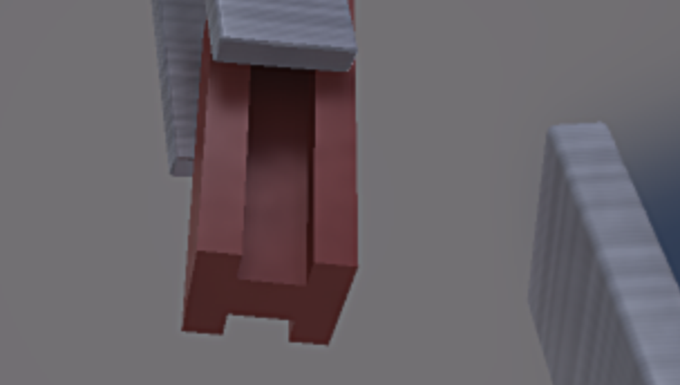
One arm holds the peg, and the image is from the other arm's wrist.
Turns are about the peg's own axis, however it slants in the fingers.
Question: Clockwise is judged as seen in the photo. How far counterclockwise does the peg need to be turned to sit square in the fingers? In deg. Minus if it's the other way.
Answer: -7
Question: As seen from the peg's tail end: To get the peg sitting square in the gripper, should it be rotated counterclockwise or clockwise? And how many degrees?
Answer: 7 degrees counterclockwise
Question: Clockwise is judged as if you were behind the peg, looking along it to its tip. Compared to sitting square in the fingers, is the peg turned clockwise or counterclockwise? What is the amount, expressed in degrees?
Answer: 7 degrees clockwise
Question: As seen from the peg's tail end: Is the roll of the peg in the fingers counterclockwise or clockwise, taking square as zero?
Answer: Clockwise
